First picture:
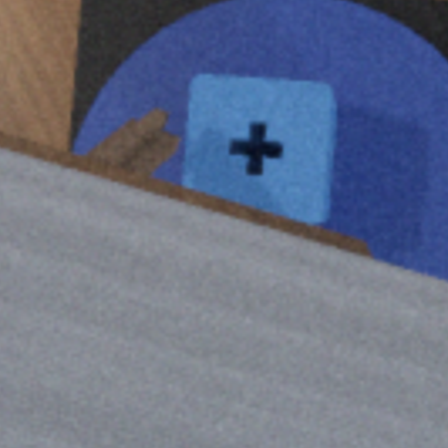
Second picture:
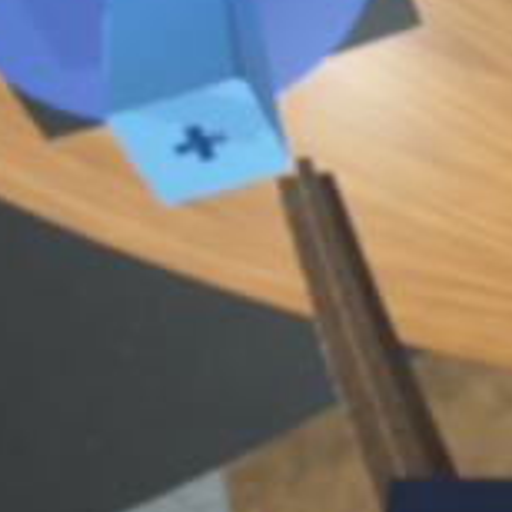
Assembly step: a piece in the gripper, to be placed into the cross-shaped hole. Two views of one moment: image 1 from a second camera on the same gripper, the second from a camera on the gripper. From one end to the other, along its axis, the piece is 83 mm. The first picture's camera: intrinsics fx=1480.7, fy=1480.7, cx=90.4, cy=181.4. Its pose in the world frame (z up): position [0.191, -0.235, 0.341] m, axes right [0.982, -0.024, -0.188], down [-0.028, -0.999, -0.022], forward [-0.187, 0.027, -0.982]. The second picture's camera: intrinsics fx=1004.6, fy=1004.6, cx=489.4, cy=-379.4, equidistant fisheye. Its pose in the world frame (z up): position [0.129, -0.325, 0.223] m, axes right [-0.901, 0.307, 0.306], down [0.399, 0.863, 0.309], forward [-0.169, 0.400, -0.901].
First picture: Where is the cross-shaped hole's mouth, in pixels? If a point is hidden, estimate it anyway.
[255, 148]

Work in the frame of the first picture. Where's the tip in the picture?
[154, 134]

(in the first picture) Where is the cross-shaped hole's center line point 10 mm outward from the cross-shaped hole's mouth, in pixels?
[250, 145]

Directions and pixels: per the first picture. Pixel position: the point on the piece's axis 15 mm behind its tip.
[125, 159]

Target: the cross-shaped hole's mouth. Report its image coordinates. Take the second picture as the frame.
[200, 144]

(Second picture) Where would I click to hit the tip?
[305, 180]

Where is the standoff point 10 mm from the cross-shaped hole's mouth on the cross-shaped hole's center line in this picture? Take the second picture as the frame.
[207, 197]

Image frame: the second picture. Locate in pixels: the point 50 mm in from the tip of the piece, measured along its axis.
[400, 446]

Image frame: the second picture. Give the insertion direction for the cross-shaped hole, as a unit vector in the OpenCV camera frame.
[-0.31, -0.31, 0.90]

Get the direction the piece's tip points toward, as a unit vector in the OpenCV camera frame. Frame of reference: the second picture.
[-0.32, -0.02, 0.95]

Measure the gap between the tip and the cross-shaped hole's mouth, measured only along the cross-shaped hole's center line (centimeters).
1.16 cm

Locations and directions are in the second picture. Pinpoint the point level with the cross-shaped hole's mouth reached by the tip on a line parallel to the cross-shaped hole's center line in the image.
[290, 119]

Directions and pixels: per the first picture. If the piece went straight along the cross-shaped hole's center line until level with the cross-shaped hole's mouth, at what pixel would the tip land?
[165, 138]

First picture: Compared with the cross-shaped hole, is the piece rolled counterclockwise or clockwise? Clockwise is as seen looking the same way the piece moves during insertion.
clockwise

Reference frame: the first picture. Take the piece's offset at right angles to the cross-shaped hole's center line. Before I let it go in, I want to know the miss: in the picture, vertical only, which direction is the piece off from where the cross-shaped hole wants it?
Up

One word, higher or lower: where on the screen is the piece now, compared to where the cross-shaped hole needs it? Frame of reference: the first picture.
higher

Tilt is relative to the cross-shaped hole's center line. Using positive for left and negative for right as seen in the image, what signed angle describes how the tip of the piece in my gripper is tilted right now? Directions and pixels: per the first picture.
-7°

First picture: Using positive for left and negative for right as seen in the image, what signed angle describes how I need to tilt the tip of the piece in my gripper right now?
7°

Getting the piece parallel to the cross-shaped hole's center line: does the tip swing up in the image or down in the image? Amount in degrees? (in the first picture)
down, 15°

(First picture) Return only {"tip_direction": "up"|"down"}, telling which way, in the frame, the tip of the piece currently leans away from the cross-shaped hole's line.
{"tip_direction": "up"}

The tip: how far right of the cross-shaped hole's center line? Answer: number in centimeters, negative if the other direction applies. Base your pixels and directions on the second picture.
1.32
